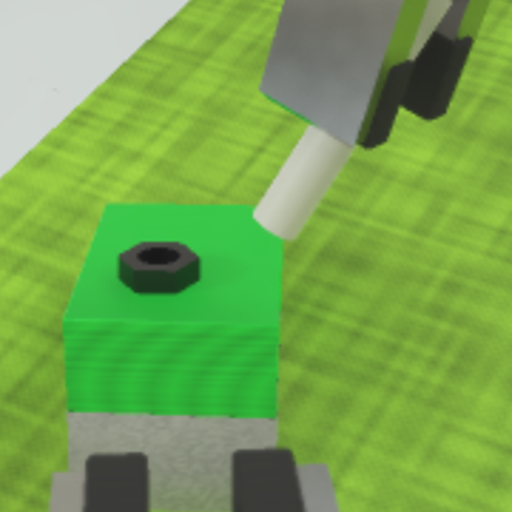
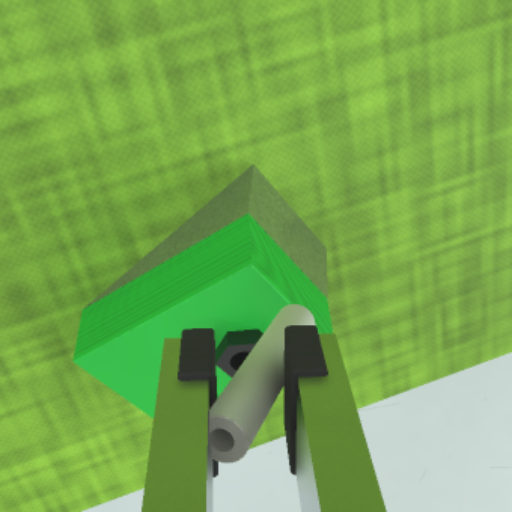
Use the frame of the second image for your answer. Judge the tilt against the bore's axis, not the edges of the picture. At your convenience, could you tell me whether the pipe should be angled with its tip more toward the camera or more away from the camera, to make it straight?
Toward
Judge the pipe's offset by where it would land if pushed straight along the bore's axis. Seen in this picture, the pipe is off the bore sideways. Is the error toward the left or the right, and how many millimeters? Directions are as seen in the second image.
Toward the right, 14.8 mm
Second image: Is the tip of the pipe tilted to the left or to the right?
The tip is tilted to the right.
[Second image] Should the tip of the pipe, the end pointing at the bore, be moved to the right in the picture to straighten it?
No
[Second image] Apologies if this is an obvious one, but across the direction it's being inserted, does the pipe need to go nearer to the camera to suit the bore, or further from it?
further
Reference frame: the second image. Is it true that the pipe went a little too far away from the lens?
No
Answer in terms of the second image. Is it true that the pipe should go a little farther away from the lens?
Yes
